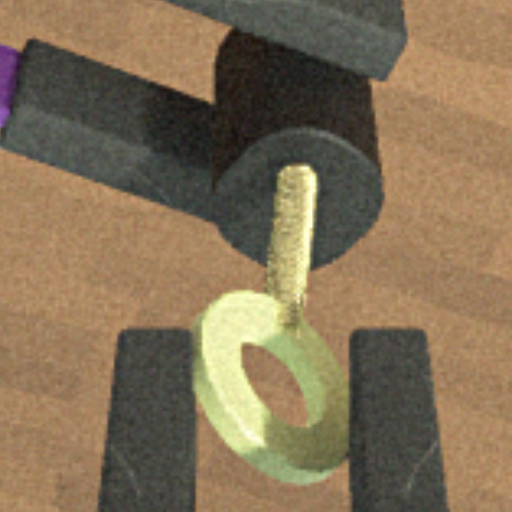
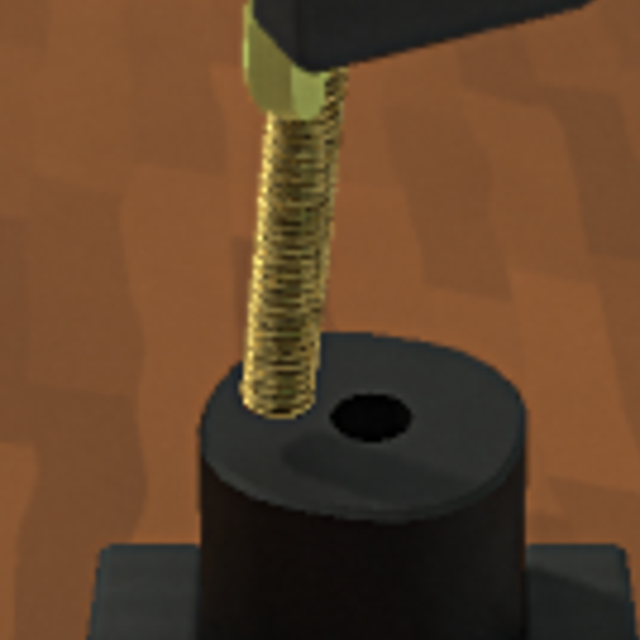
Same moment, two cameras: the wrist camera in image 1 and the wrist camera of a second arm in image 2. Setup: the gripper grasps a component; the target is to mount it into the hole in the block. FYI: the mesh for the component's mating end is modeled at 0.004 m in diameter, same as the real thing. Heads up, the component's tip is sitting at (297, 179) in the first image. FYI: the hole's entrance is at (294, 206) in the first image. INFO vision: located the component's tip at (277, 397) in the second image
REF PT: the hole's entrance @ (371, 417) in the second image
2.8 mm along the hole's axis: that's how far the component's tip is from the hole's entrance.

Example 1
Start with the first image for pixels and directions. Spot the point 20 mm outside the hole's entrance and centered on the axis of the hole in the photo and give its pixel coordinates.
(301, 334)
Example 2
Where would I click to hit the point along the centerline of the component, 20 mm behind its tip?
(281, 315)
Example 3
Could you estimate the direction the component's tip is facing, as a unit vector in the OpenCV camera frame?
[0.09, -0.46, 0.89]
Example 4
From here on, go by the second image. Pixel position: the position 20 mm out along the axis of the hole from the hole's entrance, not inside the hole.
(371, 97)
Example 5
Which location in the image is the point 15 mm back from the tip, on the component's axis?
(300, 167)
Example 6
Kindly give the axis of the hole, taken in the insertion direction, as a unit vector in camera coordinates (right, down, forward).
[0.00, 0.91, 0.40]
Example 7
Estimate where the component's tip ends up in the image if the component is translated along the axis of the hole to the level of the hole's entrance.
(278, 440)
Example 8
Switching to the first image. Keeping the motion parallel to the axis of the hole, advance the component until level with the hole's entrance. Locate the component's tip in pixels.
(296, 163)
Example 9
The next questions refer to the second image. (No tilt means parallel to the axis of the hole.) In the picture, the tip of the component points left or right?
left
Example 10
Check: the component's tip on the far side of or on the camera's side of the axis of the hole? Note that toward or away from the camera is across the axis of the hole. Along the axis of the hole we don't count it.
Camera's side
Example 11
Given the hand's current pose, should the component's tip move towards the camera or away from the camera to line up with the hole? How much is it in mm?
2.0 mm away
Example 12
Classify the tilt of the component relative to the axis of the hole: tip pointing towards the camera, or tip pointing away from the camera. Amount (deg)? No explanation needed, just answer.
4° away
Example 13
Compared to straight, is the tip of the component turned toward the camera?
No
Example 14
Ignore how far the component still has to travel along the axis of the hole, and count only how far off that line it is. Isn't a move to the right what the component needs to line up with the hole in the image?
Yes
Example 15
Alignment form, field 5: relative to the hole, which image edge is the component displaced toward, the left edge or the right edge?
Left edge
